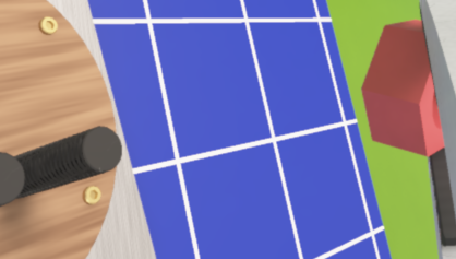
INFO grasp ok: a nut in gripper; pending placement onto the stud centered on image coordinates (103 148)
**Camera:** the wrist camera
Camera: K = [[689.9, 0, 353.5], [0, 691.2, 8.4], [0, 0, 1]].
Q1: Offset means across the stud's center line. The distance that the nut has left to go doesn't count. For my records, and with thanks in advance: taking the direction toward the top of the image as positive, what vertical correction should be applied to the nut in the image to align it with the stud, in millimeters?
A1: +4 mm
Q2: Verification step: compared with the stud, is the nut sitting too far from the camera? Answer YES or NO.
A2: NO
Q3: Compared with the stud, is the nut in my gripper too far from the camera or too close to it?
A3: It's too close to the camera.
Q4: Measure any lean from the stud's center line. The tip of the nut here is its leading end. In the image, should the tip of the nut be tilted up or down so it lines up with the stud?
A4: down
